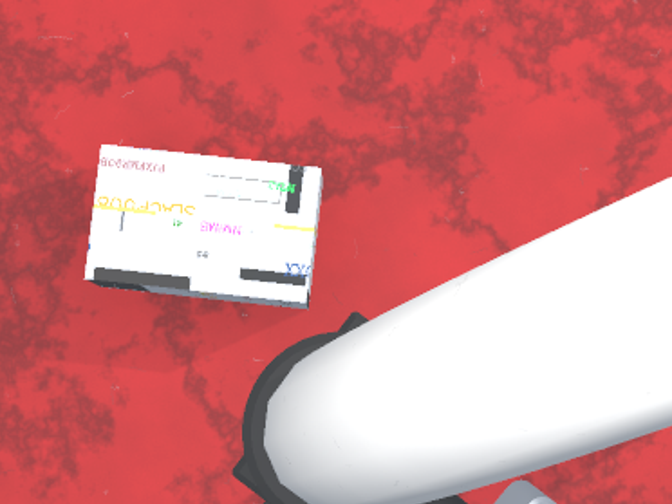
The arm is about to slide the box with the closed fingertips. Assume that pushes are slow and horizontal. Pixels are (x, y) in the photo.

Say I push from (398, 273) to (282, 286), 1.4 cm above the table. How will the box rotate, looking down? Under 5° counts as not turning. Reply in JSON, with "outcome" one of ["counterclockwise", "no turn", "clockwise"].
{"outcome": "clockwise"}
